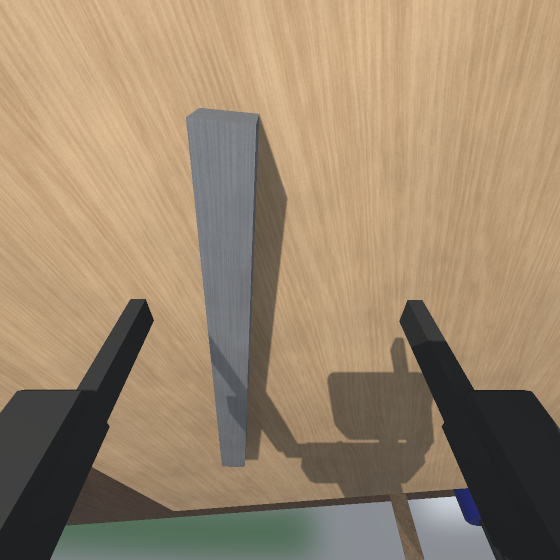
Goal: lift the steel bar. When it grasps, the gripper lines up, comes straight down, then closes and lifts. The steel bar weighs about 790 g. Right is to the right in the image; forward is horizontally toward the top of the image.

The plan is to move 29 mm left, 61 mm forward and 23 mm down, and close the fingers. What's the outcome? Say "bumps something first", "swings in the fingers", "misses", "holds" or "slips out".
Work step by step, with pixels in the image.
Open fingertips: [22, 106] and [336, 110]
Their height above the table: 13 mm
Way in: clear.
The fingers overlap it by 5 mm from their tips.
Width at the pads: 20 mm
Once gripped, the pads press on it head-on.
Weight: about 790 g
Center of mass: [232, 369], 137 mm horizontally from the middle of where it's gripped
That's more twist than the pads can resist.
Answer: swings in the fingers

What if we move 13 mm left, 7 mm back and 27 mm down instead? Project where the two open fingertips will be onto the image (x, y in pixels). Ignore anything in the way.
[147, 277] and [350, 278]

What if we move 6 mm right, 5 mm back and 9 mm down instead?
[177, 301] and [407, 302]

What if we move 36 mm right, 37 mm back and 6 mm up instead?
[253, 378] and [466, 379]

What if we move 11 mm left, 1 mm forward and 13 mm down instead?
[135, 283] and [366, 284]
